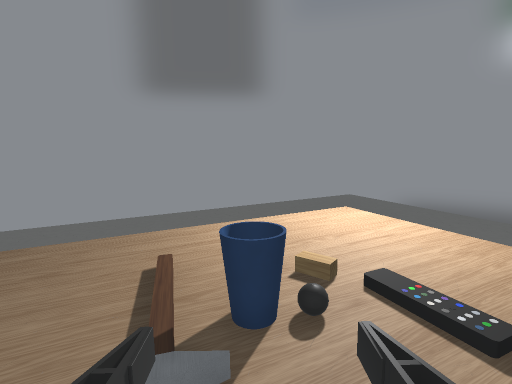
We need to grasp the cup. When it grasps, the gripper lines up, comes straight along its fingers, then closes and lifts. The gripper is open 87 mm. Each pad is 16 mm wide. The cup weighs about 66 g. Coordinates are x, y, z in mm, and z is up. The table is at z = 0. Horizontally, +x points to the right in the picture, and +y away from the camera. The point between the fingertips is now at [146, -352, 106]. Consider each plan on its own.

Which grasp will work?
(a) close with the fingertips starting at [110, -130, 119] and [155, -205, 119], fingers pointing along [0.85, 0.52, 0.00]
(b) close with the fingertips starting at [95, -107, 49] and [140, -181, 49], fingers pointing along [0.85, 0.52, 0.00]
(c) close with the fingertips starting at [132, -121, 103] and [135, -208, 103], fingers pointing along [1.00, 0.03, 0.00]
(c)
